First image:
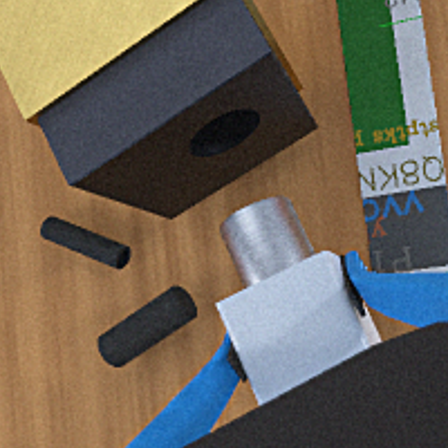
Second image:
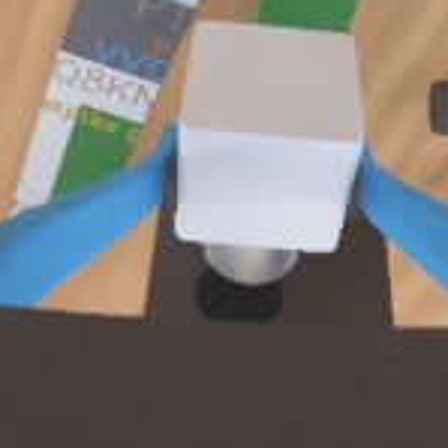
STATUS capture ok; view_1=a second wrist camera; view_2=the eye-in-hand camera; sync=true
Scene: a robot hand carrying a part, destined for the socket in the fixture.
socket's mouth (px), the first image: (225,133)
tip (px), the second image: (250,247)
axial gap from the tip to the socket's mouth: 29 mm
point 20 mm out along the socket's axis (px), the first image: (254,187)
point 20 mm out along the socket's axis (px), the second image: (240,248)
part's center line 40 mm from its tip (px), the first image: (310,339)
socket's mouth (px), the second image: (239,292)
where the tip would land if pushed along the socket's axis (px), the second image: (248,312)
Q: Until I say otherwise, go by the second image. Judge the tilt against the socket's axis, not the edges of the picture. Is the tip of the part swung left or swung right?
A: It's swung left.
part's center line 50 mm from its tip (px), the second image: (272,86)
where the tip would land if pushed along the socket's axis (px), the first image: (210,132)
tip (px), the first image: (254,214)
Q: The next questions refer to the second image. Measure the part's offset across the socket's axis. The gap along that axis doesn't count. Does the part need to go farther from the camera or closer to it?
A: Farther from the camera, by 6 mm.
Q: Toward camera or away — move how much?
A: 6 mm away from the camera.
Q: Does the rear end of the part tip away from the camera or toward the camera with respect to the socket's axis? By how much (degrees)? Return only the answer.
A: away, 0.7 degrees
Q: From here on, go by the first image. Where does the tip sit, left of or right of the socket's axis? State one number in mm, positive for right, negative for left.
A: -4
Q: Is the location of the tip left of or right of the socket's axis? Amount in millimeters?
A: left, 4 mm
